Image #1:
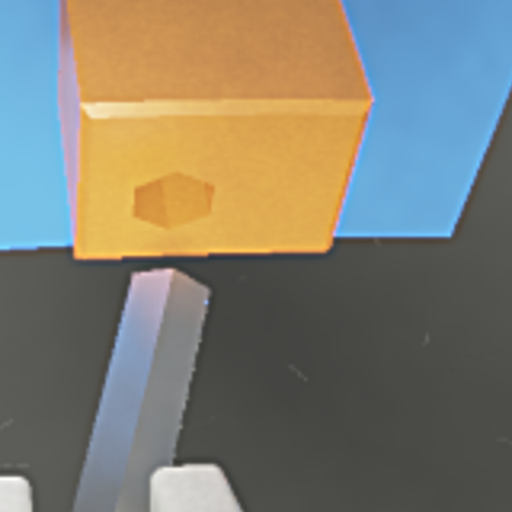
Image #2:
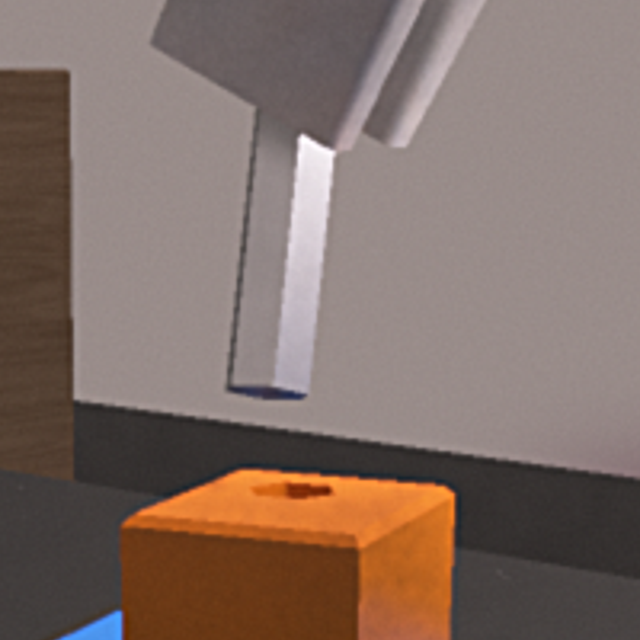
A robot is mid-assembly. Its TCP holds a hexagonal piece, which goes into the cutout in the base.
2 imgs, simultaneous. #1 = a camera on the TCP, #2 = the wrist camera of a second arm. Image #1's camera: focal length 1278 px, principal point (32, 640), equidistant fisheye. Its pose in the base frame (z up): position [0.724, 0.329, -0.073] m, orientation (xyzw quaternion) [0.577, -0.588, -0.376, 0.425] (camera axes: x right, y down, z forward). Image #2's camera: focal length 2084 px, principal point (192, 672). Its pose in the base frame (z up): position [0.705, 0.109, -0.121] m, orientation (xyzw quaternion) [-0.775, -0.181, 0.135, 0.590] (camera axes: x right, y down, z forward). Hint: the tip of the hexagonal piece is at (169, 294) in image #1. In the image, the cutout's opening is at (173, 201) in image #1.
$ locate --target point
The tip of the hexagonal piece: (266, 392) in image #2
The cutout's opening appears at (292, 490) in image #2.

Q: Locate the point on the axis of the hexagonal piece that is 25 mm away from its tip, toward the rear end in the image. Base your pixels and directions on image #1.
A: (120, 502)
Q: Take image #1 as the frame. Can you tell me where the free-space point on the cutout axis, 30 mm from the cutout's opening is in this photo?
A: (211, 443)
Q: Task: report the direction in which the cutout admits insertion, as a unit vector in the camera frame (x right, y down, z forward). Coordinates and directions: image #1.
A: [-0.07, -0.93, 0.36]
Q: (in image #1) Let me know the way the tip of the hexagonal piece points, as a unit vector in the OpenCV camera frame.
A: [0.24, -0.92, 0.32]
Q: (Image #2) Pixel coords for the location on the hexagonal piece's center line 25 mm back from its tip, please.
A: (291, 154)
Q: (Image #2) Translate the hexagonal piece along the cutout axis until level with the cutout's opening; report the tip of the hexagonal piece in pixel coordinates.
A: (265, 485)
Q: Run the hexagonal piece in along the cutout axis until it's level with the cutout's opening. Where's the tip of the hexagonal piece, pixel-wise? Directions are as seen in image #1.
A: (158, 223)
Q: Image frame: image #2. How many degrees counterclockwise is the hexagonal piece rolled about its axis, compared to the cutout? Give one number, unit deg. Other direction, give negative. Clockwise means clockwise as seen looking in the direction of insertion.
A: 0
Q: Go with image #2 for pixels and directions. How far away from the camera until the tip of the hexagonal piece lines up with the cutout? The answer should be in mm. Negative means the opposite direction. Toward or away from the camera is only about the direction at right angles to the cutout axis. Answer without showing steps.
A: -2.5
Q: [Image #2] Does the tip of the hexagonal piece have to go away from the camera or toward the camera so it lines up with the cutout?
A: toward
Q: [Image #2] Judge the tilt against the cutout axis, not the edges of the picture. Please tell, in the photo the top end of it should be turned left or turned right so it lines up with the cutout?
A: left
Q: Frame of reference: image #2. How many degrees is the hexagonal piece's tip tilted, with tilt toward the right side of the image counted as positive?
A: -5°
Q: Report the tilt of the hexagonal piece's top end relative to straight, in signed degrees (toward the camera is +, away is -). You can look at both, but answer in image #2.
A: -17°
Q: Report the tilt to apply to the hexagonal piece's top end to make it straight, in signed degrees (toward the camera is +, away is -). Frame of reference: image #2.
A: +17°
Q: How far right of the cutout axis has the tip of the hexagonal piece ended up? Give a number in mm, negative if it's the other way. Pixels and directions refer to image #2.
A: -2.9
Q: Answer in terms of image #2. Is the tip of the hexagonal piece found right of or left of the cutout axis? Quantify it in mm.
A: left, 2.9 mm
